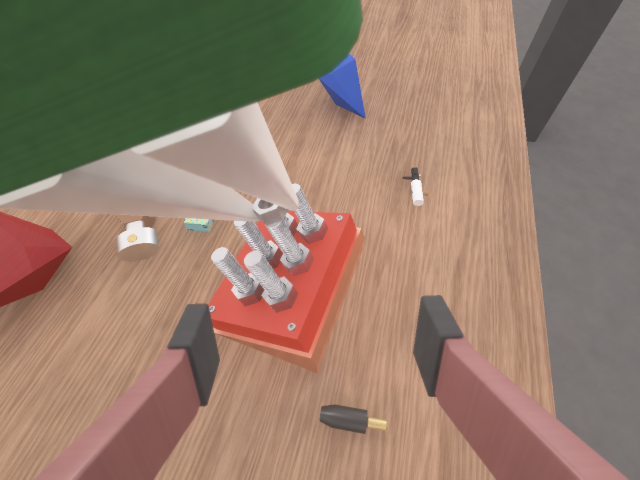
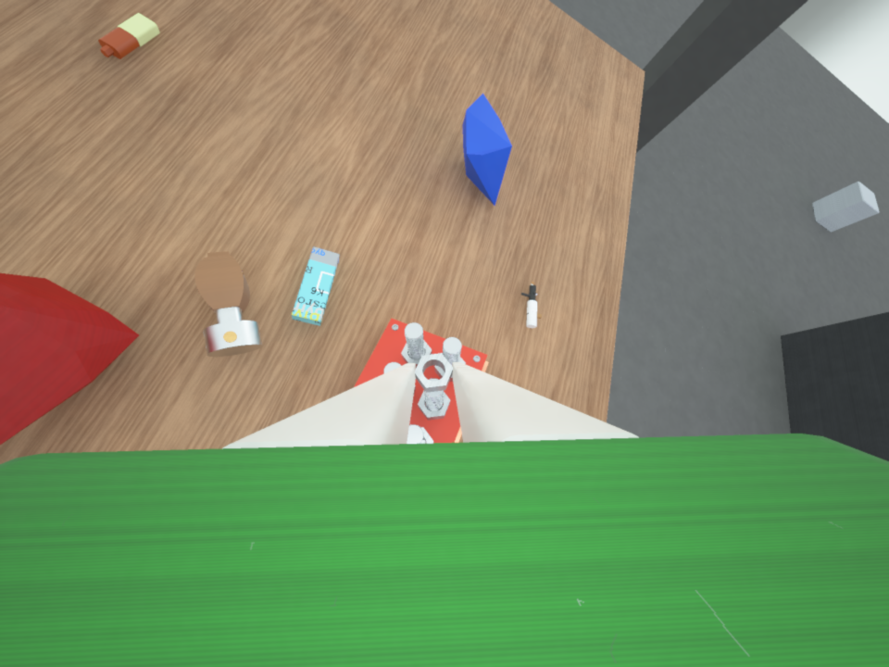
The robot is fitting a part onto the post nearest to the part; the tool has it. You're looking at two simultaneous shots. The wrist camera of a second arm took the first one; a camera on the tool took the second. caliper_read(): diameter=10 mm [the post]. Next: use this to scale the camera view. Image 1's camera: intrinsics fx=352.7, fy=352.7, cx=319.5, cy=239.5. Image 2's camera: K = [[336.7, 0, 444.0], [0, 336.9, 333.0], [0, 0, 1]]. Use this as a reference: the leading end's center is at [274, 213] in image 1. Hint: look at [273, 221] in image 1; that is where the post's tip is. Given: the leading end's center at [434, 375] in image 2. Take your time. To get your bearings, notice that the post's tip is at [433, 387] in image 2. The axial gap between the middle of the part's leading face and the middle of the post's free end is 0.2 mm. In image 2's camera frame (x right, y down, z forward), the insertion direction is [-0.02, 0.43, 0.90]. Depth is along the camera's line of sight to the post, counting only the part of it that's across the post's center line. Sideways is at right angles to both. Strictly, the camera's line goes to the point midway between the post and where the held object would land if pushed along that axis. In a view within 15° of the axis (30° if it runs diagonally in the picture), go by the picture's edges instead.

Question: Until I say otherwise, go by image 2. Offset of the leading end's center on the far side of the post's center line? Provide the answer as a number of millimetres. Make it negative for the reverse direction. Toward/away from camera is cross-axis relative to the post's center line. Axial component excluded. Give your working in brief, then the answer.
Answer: Image 2: leading end at [434, 375], post at [433, 387]
Image 1: leading end at [274, 213], post at [273, 221]
Let g be the gap along the axis, d the offset away from image 2's camera, and s the offset to the right in image 2
s ≈ 0.2 mm
In image 2 it looks 5.7 mm out along the axis: 0.28 g + 0.96 d = 5.7
In image 1 it looks 3.4 mm out along the axis: 0.79 g + 0.56 d - 0.25 s = 3.4
Solving: g = 0.2 mm, d = 5.9 mm
So: 5.9

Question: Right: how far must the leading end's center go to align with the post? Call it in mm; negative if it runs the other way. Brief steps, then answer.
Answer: Leading end at [434, 375], post at [433, 387]
Gap along the axis ≈ 0.2 mm
Pushed straight on, it lands at [434, 375]
Its miss has a component of 0.5 px right
Scale that way ≈ 2.04 px/mm
Offset = 0.5 / 2.04 = 0.2 mm
So: -0.2

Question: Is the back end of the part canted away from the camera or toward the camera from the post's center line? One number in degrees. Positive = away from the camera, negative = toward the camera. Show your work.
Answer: If it were straight, the part would be seen about 18° from end-on
It's seen about 18° from end-on
Its back end leans 18 - 18 = 0°
So: 0

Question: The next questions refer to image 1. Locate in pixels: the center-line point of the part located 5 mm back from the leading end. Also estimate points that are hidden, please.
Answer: [270, 206]

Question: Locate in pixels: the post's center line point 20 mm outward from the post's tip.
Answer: [256, 193]

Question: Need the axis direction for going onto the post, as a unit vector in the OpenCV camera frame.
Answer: [0.33, 0.64, 0.70]

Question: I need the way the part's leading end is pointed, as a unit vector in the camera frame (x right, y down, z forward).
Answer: [0.33, 0.64, 0.69]

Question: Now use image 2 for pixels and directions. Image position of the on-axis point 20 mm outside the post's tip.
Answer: [433, 374]

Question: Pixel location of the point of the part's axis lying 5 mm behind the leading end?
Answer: [433, 372]

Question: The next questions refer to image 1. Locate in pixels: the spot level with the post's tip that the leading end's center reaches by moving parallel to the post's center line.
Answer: [274, 213]

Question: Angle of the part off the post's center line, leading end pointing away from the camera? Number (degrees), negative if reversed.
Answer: 0
